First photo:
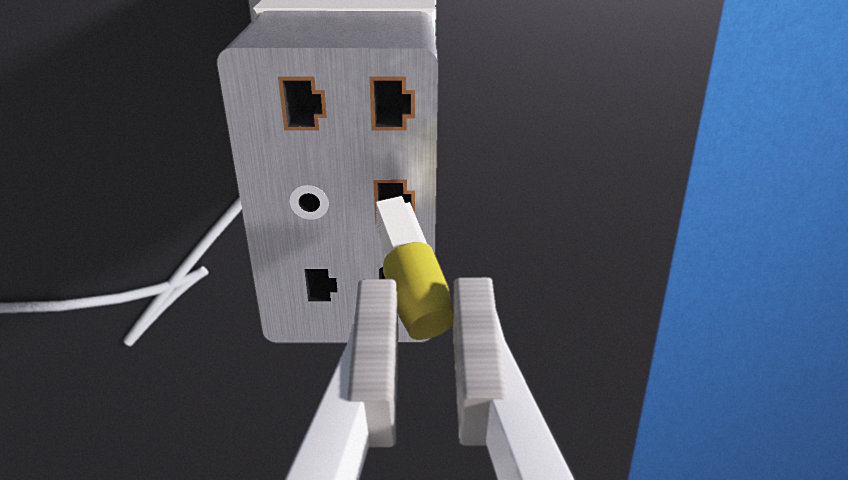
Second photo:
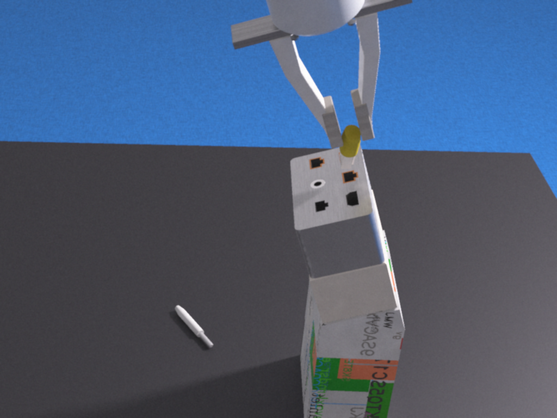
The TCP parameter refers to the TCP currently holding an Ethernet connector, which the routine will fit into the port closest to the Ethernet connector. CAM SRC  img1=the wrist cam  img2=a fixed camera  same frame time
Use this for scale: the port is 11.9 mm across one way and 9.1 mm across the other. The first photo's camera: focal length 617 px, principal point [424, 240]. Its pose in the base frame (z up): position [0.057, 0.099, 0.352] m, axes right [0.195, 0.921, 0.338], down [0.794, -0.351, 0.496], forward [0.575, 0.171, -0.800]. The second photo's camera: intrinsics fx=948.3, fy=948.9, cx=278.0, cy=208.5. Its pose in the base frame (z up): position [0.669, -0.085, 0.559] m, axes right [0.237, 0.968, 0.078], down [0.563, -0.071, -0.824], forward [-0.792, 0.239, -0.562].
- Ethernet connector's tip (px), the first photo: [388, 212]
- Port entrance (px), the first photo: [390, 202]
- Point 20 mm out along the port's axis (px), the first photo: [388, 241]
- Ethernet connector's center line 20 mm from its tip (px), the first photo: [413, 276]
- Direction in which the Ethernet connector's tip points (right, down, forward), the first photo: [-0.32, -0.78, 0.53]
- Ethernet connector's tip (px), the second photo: [344, 162]
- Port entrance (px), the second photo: [348, 176]
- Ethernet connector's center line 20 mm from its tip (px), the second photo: [349, 144]
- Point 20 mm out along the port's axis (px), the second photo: [342, 153]
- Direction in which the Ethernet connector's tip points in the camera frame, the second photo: [-0.10, 0.54, 0.83]
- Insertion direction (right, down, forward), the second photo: [0.25, 0.80, 0.55]
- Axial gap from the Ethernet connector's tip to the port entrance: 10.7 mm
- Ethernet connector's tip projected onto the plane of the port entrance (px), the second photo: [348, 174]
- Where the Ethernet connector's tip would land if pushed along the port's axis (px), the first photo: [390, 193]

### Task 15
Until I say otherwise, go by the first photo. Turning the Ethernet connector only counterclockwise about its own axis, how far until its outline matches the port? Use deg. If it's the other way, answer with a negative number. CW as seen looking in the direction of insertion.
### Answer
-1.2

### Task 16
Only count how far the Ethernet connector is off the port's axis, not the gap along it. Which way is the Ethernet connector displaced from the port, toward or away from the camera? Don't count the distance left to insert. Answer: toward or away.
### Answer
toward

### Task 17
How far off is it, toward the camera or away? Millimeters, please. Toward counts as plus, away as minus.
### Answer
+2.8 mm

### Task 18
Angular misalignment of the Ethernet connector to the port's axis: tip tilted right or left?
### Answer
Left

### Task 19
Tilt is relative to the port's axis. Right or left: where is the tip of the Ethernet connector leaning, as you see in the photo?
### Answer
left

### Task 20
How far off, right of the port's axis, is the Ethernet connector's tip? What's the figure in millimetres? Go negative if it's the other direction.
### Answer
-0.4

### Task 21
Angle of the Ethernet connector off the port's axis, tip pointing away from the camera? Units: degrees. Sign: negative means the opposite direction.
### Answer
-22.1

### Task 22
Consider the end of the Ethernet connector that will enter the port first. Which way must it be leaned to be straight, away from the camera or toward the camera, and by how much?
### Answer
Away from the camera, 22.1°
